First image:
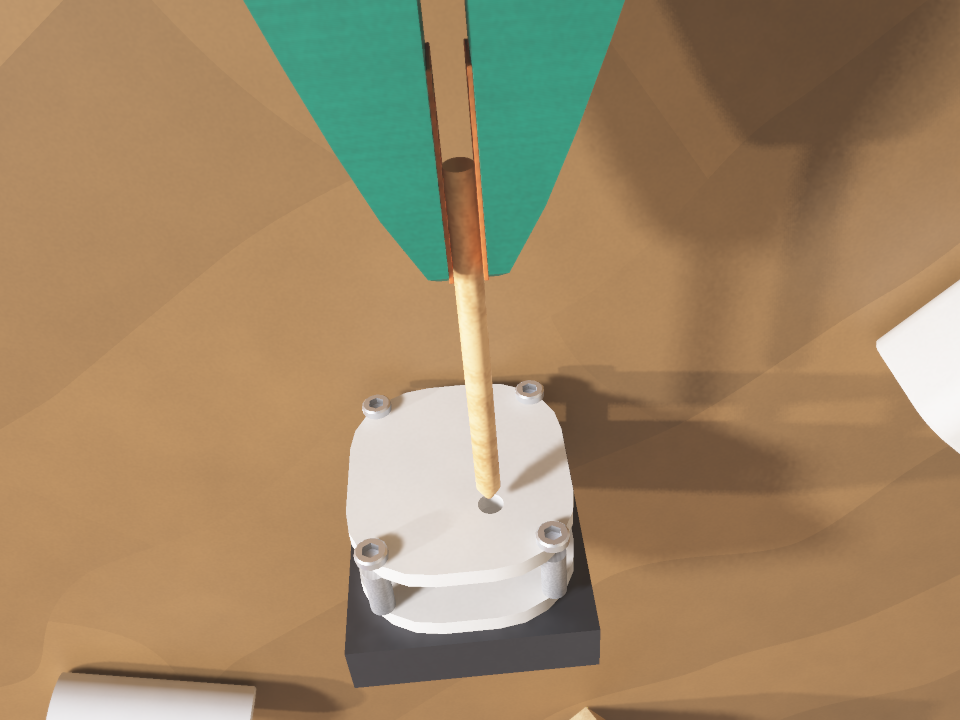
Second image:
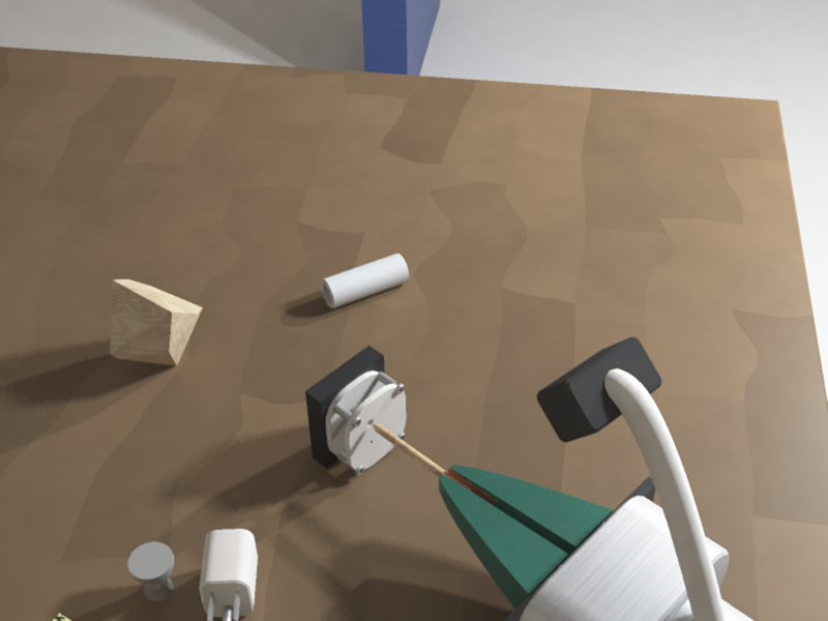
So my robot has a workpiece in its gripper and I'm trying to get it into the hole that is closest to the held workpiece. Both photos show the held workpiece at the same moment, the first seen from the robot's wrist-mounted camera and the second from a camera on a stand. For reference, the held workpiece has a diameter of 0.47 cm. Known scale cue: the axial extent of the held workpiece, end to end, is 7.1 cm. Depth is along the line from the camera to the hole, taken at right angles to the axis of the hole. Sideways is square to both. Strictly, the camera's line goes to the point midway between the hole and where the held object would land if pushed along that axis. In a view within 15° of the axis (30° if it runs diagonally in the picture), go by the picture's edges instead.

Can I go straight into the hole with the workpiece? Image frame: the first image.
Yes. It's lined up and straight, so guide it straight in.
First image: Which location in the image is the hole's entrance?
[490, 503]
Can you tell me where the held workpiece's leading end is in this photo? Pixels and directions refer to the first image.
[489, 494]
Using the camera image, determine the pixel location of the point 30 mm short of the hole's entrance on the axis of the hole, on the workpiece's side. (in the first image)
[479, 389]
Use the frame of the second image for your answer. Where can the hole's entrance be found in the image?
[370, 422]
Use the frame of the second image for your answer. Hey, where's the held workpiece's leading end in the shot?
[373, 425]
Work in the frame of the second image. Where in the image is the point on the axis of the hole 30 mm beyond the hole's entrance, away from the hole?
[409, 450]
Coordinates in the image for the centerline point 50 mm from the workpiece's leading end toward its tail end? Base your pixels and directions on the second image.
[440, 472]
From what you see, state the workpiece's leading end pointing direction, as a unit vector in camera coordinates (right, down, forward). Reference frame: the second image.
[-0.73, -0.45, 0.52]
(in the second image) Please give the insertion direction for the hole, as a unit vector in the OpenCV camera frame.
[-0.73, -0.45, 0.52]
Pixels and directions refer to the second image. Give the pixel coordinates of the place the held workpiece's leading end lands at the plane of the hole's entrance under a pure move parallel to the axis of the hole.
[370, 422]
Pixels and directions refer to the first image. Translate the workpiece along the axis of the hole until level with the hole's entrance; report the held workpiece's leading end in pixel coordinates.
[490, 504]
